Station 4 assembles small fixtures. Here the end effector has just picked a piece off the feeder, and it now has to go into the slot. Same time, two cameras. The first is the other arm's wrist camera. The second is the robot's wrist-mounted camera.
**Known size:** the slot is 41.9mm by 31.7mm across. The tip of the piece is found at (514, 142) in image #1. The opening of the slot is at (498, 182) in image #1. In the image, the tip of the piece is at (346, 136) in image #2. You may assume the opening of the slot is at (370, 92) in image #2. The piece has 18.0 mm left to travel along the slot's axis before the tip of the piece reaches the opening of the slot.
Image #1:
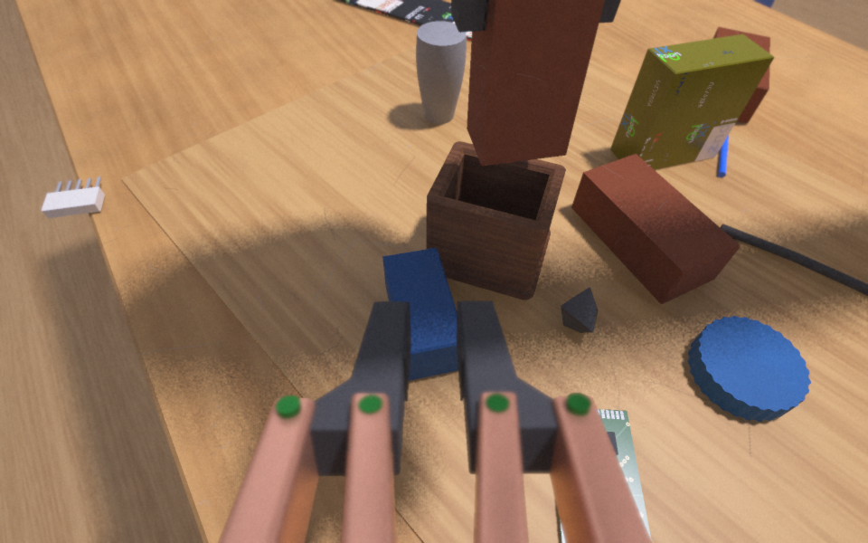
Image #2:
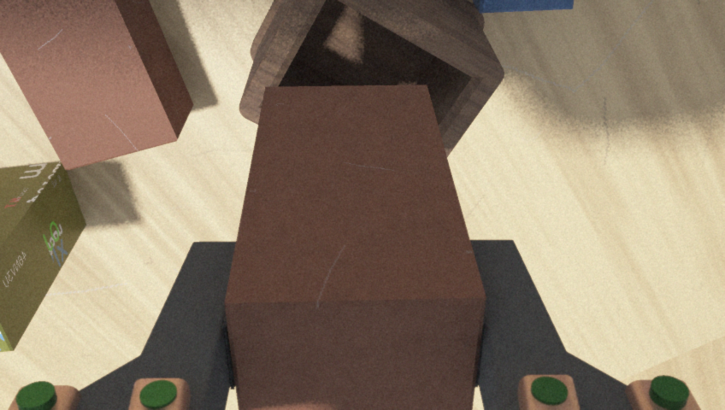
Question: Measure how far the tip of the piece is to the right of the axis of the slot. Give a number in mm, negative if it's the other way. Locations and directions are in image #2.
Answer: -6.2
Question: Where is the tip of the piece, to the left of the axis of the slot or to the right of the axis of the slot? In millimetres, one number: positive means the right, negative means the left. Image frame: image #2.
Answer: -6.2
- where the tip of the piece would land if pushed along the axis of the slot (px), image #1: (508, 175)
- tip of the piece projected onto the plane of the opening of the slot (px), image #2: (346, 106)
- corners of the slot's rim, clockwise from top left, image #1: (464, 150), (550, 171), (536, 217), (443, 193)
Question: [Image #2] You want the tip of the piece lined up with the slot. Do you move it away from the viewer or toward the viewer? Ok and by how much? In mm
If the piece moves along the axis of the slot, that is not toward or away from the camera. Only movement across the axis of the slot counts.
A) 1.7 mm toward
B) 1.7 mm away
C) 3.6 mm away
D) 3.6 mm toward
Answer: D
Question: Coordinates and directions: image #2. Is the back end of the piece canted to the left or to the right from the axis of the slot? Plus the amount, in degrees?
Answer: 1° right
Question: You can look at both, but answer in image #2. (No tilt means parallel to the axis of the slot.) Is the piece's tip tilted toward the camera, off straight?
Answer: Yes.
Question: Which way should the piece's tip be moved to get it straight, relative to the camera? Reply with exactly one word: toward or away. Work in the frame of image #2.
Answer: away
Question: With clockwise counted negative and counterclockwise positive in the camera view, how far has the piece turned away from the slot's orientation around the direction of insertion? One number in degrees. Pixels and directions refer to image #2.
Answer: +30°
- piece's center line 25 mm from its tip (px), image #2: (349, 191)
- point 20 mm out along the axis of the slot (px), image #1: (504, 146)
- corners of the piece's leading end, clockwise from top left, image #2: (268, 88), (423, 86), (418, 180), (275, 182)
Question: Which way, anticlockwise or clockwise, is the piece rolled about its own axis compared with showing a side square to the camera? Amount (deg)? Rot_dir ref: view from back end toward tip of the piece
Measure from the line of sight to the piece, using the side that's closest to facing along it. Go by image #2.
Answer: 2° clockwise
